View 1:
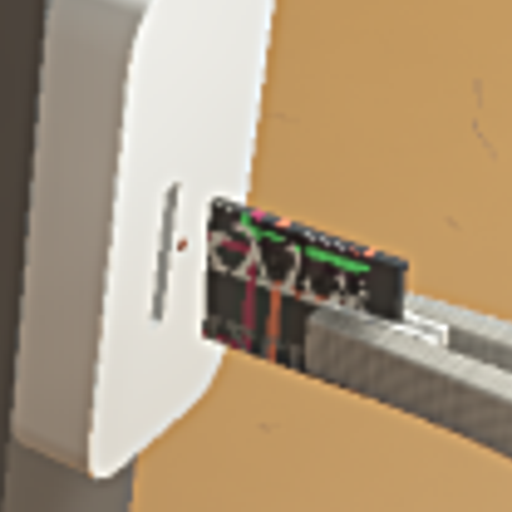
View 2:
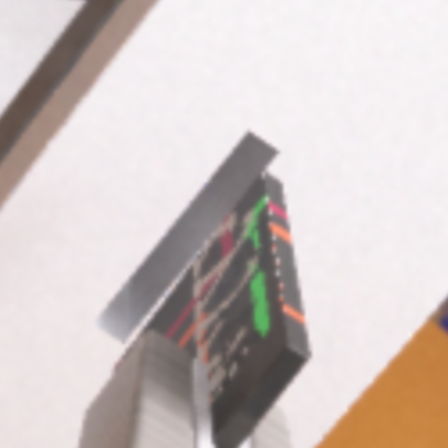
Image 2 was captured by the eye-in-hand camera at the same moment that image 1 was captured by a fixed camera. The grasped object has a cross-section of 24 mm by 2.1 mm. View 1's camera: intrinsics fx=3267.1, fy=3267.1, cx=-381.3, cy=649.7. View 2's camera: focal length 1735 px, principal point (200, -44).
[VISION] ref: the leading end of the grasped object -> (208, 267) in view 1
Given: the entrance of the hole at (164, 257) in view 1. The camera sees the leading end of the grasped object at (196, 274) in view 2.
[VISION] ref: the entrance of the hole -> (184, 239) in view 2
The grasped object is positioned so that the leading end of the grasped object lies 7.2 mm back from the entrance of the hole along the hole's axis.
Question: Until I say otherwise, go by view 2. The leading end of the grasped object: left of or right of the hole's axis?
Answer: right
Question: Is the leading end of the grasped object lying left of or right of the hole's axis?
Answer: right
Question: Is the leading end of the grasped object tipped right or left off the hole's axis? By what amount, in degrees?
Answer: left, 1.9°
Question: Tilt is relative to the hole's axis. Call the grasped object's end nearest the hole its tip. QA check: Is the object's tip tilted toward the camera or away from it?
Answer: The tip is tilted 3.4° away from the camera.
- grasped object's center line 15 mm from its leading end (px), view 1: (296, 298)
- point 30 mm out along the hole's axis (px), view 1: (338, 331)
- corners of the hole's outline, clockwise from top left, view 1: (165, 191), (179, 180), (162, 321), (149, 333)
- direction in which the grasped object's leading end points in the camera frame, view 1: [-0.76, -0.37, 0.53]
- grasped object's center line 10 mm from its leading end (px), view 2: (198, 327)
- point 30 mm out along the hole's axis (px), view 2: (176, 424)
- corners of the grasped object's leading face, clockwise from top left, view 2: (262, 168), (281, 180), (132, 377), (113, 366)
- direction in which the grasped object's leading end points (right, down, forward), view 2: [-0.02, -0.28, 0.96]
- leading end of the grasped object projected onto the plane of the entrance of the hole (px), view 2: (197, 236)
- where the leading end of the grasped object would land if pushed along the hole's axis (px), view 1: (167, 250)
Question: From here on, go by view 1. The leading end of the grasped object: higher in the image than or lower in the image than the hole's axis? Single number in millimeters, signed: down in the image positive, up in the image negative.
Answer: -1.3
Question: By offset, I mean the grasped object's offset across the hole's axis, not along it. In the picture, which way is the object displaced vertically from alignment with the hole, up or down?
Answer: Up
